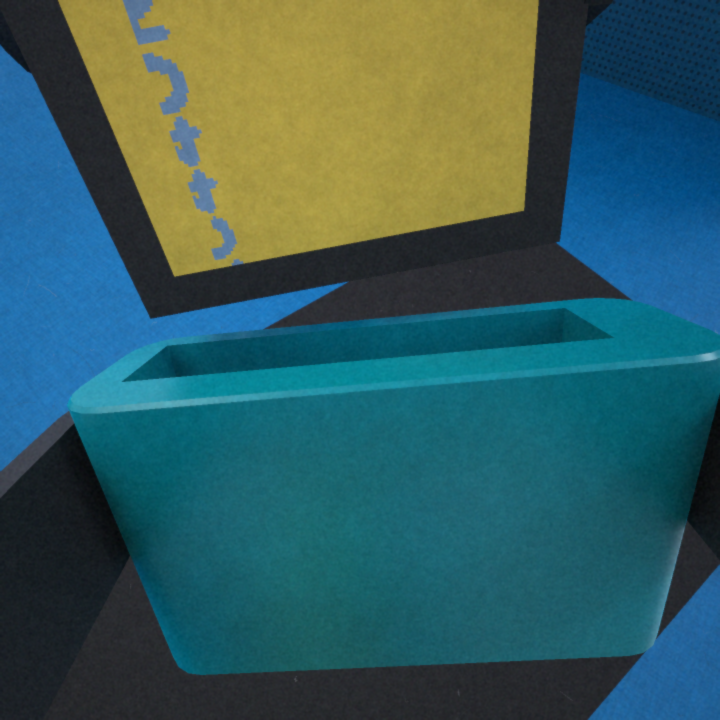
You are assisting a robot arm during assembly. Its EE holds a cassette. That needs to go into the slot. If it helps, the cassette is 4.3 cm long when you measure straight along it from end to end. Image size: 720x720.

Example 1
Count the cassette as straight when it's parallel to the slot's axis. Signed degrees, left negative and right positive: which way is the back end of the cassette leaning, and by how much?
-3°

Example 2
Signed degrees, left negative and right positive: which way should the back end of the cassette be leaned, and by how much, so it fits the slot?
+3°

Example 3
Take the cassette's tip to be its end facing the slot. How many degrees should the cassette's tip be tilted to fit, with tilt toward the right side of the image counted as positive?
-3°

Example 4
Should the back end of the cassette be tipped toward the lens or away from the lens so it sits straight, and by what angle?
Away from the lens, 11°

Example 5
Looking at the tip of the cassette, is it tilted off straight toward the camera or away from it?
Away

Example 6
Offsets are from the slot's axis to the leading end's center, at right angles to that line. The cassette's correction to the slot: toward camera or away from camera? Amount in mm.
Toward camera, 9.3 mm.

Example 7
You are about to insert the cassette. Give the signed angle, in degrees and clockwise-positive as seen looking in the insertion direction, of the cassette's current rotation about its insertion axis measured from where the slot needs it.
-6°
